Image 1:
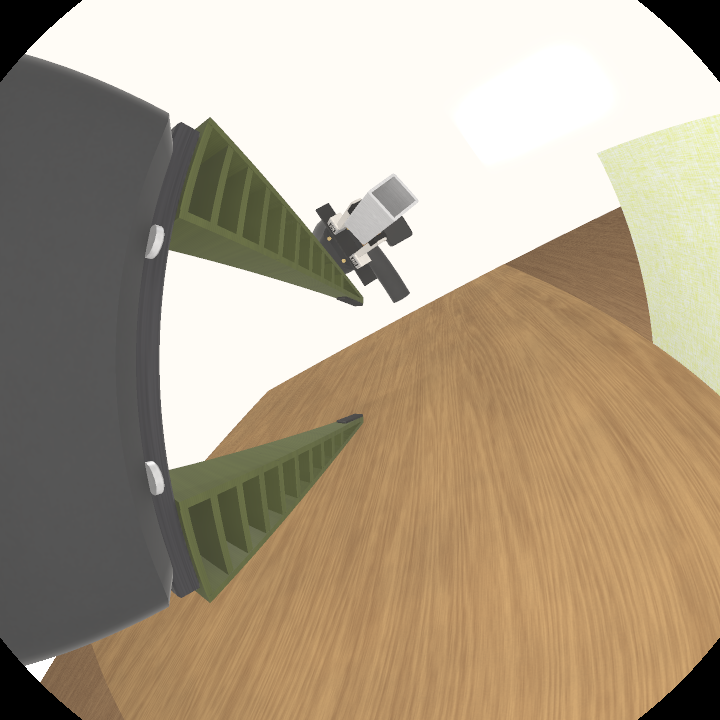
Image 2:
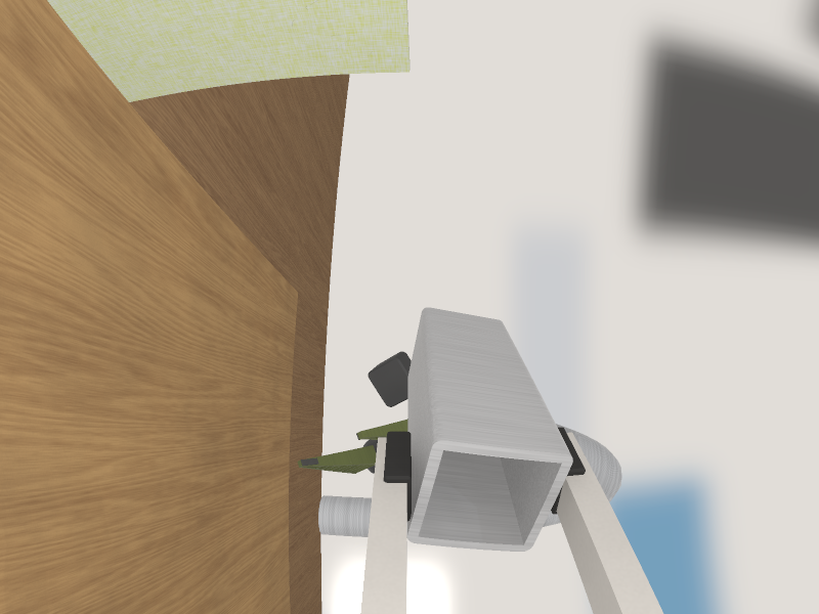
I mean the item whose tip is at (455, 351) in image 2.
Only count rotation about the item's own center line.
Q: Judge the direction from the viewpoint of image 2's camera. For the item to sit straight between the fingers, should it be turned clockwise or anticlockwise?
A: anticlockwise
